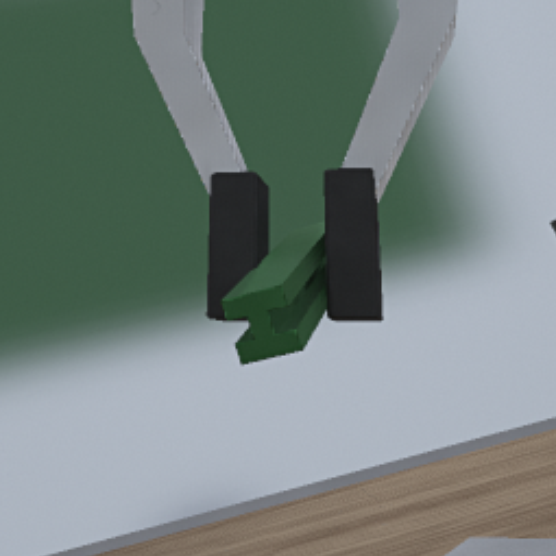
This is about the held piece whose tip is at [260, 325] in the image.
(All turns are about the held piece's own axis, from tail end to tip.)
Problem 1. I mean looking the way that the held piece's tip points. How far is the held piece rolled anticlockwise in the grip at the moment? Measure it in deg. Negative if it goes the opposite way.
-15
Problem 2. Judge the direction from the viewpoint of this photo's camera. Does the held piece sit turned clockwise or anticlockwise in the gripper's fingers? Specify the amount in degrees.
15 deg anticlockwise
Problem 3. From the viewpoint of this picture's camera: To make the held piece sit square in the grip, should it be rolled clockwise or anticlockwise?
Clockwise
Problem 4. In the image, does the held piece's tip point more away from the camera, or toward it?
Toward
